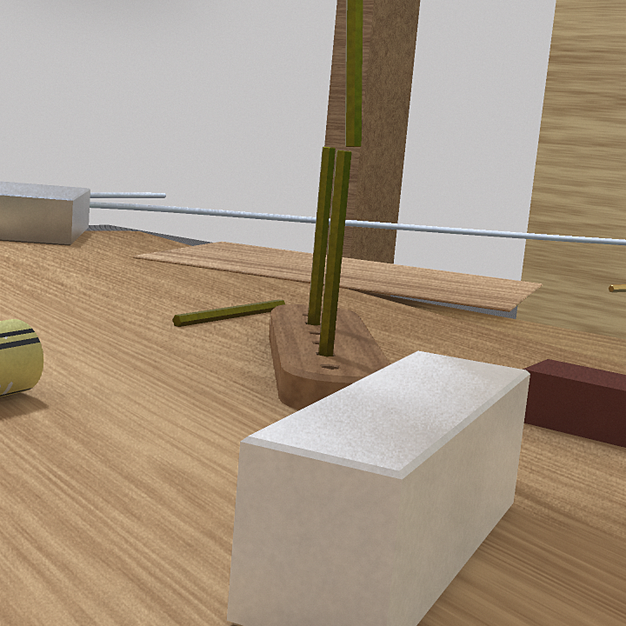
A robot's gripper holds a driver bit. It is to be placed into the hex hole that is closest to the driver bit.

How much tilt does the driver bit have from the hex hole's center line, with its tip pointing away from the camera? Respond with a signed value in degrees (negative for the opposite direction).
0

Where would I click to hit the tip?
(353, 146)

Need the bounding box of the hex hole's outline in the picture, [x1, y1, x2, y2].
[321, 364, 339, 368]

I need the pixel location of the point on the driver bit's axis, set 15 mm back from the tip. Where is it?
(353, 68)

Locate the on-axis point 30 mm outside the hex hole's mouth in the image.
(344, 220)

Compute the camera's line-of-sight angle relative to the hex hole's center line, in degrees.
77

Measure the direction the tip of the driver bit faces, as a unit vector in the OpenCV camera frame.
[0.00, 0.98, 0.18]

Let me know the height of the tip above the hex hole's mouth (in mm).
44.6

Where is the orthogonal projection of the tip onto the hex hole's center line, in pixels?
(350, 146)

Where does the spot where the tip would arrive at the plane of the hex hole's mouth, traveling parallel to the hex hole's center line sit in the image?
(332, 367)
